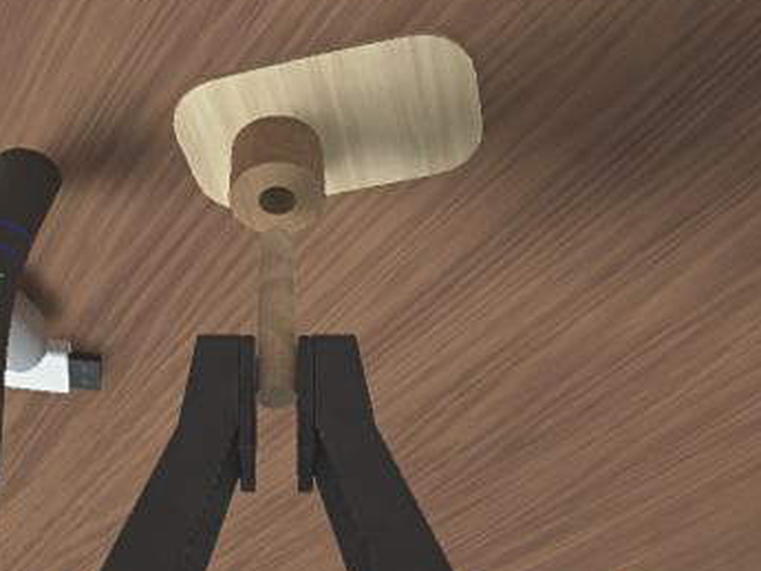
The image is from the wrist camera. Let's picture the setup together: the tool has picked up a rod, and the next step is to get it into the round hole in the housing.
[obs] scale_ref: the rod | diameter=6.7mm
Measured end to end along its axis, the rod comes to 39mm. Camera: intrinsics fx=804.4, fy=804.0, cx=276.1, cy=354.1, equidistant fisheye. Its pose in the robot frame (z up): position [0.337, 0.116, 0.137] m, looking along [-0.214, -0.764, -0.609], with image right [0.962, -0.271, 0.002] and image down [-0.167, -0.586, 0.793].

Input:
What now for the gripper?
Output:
It's lined up and straight, so guide it straight in.
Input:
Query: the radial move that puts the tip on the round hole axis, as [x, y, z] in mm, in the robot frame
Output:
[0.2, 0.2, 0.0]
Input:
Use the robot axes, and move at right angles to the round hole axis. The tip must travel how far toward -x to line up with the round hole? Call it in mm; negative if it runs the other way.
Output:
-0.2
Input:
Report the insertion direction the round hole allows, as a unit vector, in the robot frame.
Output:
[0.00, 0.00, -1.00]
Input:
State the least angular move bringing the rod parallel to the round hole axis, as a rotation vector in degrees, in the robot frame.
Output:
[0, 0, 0]
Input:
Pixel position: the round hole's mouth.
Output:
x=277, y=200
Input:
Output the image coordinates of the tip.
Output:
x=276, y=227
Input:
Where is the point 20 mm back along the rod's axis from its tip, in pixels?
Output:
x=276, y=306
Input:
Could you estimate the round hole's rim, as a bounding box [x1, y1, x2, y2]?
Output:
[258, 186, 296, 214]
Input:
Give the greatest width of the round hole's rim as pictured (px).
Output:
38
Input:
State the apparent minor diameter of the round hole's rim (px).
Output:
28
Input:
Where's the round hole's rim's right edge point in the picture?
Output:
x=296, y=200
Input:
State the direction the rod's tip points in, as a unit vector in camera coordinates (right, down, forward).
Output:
[0.00, -0.79, 0.61]
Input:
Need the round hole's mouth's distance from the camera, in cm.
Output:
16.0 cm
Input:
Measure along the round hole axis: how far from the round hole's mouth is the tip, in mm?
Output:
7.3 mm
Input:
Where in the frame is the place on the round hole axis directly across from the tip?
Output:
x=277, y=226
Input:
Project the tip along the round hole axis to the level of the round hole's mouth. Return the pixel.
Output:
x=276, y=201
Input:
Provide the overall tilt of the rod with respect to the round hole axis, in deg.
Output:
0
